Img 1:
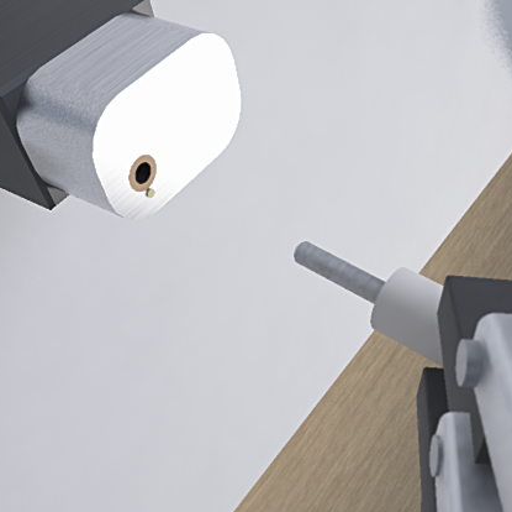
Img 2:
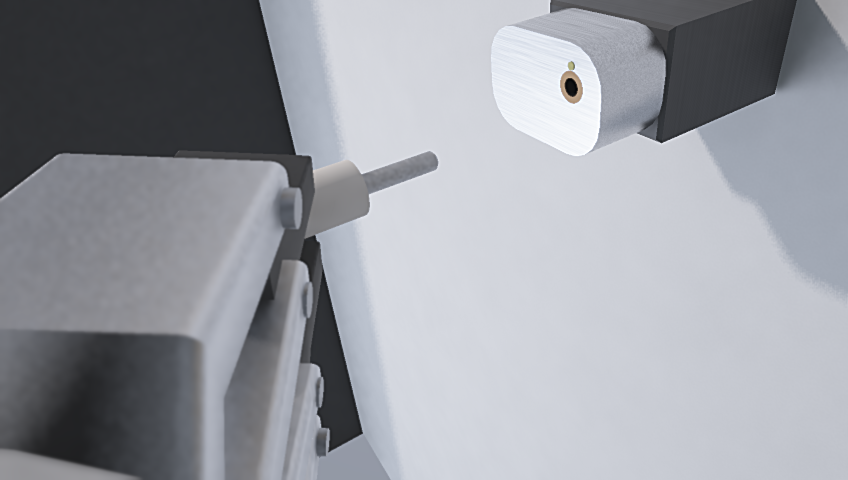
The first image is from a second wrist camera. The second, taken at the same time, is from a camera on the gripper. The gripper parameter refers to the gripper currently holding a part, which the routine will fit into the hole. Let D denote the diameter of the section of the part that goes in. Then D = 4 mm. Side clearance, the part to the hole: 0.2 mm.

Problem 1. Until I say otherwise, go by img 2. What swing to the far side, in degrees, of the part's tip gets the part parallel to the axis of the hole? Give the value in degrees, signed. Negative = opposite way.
-5
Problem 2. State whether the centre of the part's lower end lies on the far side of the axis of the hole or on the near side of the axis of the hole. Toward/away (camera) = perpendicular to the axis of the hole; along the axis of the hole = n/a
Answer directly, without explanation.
near side
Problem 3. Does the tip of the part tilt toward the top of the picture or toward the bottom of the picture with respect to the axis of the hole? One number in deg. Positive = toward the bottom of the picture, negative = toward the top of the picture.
1
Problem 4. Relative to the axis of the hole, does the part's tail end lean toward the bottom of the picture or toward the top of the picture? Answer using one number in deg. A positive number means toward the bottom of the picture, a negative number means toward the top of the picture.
-1
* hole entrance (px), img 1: (143, 173)
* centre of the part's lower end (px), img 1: (298, 250)
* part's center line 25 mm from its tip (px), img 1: (427, 318)
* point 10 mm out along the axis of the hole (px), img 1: (182, 188)
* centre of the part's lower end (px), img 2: (434, 159)
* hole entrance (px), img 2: (571, 87)
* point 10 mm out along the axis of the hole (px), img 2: (536, 99)
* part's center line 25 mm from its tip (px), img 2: (320, 200)
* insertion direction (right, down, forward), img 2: [0.86, -0.37, 0.36]
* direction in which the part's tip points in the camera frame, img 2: [0.83, -0.35, 0.44]
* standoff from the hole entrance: 39.9 mm
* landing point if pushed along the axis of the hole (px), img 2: (585, 102)
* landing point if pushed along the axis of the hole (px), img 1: (122, 178)
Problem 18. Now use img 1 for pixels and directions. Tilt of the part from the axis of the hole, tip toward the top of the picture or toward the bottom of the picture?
up
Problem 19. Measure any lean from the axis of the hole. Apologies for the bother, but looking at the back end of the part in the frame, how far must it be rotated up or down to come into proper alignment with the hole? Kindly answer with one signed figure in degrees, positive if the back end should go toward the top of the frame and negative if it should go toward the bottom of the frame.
+5°
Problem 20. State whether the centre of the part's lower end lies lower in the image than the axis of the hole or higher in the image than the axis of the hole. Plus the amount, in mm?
lower, 2.4 mm
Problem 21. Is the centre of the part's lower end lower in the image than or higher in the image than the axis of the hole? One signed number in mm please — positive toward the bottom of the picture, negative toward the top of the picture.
2.4
